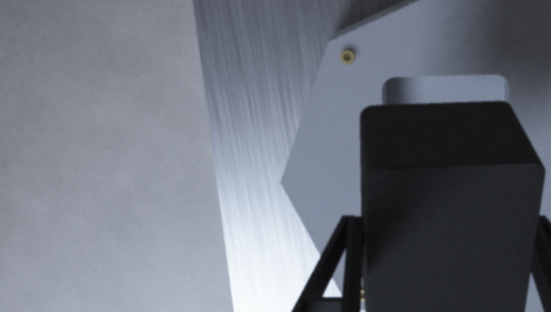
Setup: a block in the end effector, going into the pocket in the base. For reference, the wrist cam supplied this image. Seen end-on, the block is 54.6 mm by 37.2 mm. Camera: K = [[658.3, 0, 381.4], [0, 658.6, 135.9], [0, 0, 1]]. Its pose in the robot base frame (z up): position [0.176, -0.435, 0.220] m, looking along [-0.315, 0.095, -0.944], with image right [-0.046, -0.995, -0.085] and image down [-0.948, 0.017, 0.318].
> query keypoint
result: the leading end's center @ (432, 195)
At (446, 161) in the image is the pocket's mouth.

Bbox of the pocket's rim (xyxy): [381, 74, 509, 241]
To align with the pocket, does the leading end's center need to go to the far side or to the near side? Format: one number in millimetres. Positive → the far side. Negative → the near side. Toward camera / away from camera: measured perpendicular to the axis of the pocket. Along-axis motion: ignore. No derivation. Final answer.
6.8
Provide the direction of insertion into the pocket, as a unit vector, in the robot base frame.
[0.00, 0.00, -1.00]
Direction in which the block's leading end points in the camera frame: [-0.08, -0.50, 0.86]
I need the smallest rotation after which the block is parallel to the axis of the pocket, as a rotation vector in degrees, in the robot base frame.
[-9, 12, 0]
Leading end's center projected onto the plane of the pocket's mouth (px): (433, 142)
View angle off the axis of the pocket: 21°
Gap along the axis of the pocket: 42.8 mm
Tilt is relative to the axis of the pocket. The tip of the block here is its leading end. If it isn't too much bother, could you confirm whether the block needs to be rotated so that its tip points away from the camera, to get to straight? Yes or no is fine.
Yes
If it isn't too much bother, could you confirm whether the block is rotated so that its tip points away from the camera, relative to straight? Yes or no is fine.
No
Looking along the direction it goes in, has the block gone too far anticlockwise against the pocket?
No
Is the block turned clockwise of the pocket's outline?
Yes.
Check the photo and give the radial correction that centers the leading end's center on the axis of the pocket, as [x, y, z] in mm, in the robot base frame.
[-6.9, -3.8, 0.0]
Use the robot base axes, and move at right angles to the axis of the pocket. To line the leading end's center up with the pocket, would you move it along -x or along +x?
-x
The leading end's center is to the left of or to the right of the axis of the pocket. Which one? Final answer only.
Left
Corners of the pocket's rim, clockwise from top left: (381, 77), (509, 74), (507, 241), (388, 241)
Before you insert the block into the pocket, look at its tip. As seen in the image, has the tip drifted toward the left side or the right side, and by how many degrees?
The left side, 9 degrees
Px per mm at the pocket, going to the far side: 2.9
